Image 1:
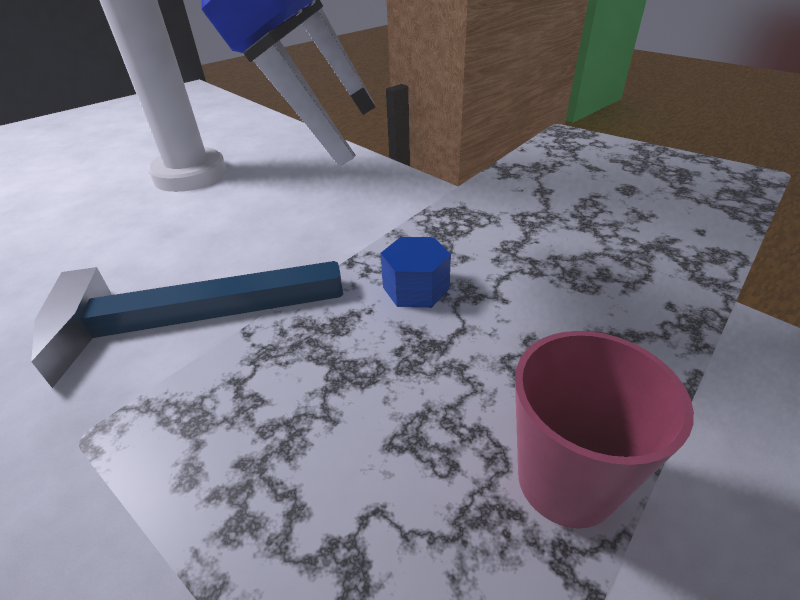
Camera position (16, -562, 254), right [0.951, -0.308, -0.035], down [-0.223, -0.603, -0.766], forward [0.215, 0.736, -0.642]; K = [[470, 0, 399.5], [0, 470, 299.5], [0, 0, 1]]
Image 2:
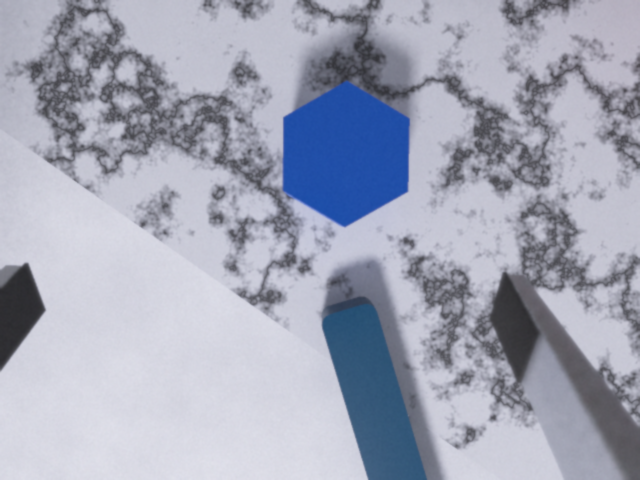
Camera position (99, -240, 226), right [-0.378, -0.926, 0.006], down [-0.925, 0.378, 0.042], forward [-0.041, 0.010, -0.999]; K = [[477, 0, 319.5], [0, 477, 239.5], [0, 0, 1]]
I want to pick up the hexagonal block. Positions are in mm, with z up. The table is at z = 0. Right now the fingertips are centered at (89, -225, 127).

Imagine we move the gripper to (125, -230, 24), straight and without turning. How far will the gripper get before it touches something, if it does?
About 94 mm

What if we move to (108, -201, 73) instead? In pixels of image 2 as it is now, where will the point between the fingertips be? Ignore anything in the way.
(195, 241)

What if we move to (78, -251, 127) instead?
(405, 293)

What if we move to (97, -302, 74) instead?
(499, 150)
